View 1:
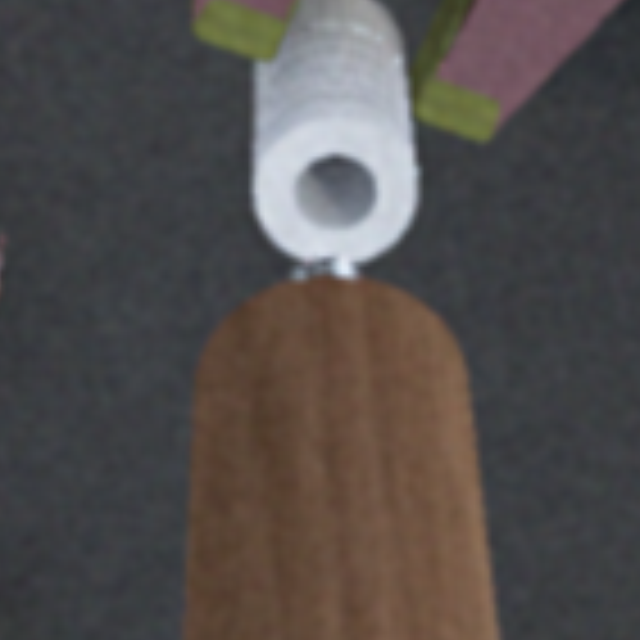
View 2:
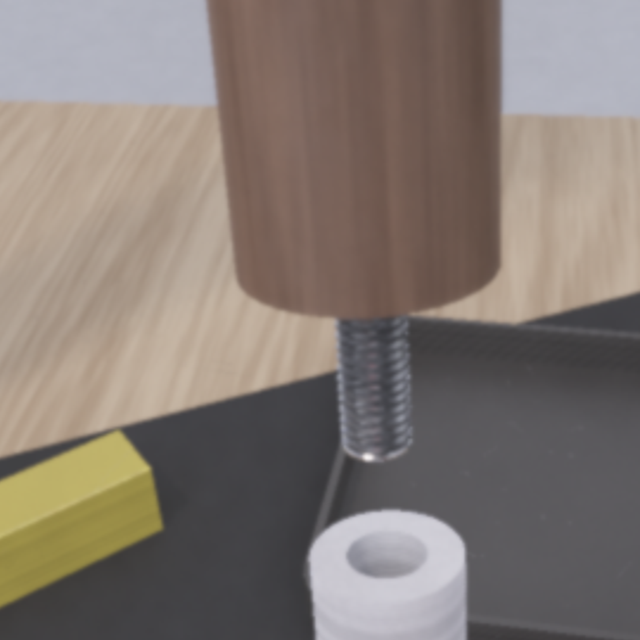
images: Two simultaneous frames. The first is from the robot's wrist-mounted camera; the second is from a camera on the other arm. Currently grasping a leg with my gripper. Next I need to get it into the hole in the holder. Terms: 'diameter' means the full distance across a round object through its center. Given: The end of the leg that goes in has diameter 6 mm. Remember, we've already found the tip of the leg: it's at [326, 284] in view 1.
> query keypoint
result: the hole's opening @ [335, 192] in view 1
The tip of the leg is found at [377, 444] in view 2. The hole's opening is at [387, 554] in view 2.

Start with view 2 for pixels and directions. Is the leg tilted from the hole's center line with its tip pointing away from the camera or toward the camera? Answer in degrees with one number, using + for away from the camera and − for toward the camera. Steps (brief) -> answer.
If it were straight, the leg would be seen about 60° from end-on
It's seen about 60° from end-on
Its tail end leans 60 - 60 = 0°
Answer: 0

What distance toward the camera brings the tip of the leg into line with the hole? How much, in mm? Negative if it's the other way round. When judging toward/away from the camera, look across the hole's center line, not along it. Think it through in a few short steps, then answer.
View 2: tip at [377, 444], hole at [387, 554]
View 1: tip at [326, 284], hole at [335, 192]
Let g be the gap along the axis, d the offset away from view 2's camera, and s the offset to the right in view 2
s ≈ -0.4 mm
In view 2 it looks 9.2 mm out along the axis: 0.81 g + 0.58 d = 9.2
In view 1 it looks 7.1 mm out along the axis: 0.47 g + 0.8 d - 0.36 s = 7.1
Solving: g = 8.9 mm, d = 3.5 mm
Answer: 3.5

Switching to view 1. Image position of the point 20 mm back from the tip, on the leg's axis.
[331, 423]

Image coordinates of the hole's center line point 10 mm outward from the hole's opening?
[338, 254]

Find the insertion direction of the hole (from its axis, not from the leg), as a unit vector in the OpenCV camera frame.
[-0.01, -0.70, 0.72]

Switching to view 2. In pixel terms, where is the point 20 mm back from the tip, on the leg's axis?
[365, 218]

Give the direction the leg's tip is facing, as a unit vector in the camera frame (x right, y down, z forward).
[0.05, 0.88, 0.47]

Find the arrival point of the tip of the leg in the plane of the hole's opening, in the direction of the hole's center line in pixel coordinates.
[381, 531]

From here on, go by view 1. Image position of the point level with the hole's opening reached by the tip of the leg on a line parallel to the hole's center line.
[324, 229]

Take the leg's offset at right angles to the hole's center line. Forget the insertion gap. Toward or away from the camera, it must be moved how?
Toward the camera

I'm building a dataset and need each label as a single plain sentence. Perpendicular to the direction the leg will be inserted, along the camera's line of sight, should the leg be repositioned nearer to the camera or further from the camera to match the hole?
It should be repositioned nearer to the camera.
